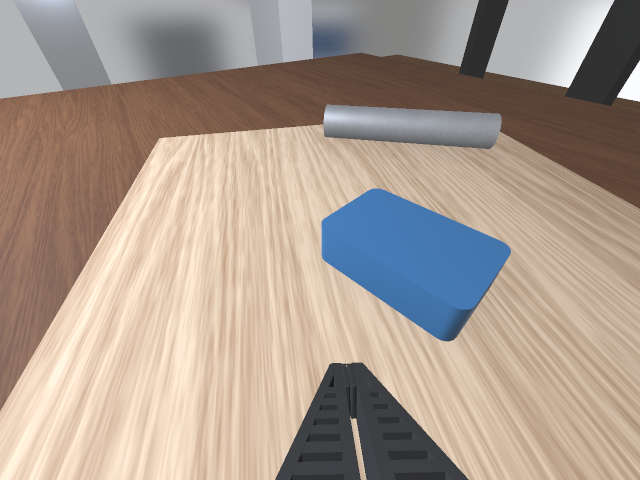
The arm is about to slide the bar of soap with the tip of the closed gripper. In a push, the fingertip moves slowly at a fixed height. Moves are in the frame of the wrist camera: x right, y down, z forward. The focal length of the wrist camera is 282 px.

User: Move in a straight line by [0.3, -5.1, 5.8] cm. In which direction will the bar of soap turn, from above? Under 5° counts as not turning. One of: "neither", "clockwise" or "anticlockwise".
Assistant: clockwise

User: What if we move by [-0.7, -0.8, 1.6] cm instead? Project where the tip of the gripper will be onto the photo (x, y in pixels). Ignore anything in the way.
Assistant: [328, 344]
